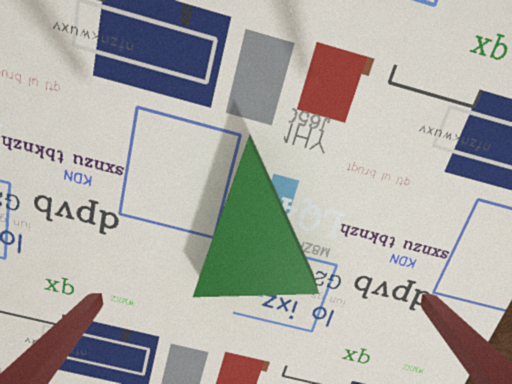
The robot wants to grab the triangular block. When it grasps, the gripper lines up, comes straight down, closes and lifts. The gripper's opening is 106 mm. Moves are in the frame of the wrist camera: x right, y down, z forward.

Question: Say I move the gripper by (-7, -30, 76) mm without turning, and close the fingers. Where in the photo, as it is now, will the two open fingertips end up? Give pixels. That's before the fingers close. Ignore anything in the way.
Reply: (150, 203) and (342, 202)

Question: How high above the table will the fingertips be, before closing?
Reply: 8 mm

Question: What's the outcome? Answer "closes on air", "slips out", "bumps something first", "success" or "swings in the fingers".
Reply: success

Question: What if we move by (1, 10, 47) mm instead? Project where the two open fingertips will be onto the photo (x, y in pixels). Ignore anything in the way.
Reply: (148, 288) and (374, 289)

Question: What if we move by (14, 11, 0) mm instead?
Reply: (143, 332) and (462, 333)

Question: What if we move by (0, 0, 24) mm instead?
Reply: (129, 280) and (392, 280)
